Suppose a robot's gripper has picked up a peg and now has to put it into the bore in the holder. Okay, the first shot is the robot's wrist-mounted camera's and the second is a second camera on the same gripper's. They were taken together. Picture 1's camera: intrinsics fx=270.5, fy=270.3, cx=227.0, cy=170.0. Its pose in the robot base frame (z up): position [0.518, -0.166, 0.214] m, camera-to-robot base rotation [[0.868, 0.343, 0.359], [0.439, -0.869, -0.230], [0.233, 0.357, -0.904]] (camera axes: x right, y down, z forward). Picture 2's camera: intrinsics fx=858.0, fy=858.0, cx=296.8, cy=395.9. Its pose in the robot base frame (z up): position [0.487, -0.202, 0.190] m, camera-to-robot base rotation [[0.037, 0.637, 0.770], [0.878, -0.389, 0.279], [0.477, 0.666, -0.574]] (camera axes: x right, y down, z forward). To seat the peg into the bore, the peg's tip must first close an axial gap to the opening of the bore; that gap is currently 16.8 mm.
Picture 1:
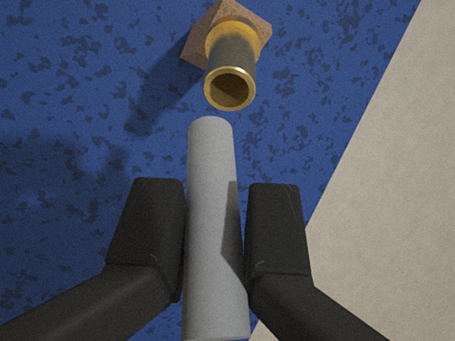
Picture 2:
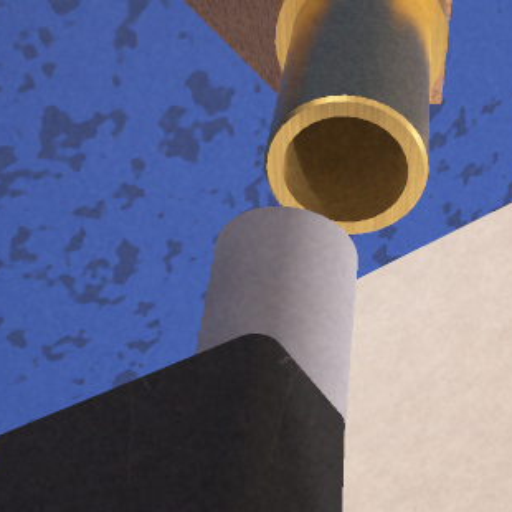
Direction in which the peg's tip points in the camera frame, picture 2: [0.09, -0.84, 0.53]
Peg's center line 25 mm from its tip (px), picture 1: [212, 209]
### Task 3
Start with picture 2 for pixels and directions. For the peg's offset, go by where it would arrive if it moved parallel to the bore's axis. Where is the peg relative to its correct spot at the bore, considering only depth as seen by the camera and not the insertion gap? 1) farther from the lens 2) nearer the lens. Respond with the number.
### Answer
2
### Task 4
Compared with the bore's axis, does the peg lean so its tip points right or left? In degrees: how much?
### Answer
2° left
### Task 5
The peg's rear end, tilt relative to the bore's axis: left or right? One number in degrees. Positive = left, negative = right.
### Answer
-2
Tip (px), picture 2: [286, 257]
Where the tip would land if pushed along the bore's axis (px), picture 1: [215, 96]
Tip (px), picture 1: [210, 132]
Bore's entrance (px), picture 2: [344, 172]
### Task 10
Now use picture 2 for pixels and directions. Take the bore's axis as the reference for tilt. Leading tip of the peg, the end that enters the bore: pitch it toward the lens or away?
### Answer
Away
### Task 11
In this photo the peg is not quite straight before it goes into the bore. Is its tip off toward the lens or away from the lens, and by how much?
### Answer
Toward the lens, 7°
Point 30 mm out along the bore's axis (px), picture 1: [222, 163]
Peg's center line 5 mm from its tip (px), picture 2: [280, 301]
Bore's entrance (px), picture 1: [228, 91]
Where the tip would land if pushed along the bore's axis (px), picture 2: [305, 147]
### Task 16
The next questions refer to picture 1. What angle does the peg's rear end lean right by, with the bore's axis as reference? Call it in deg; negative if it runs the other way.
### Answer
7
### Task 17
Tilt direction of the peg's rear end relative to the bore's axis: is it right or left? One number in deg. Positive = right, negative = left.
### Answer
7
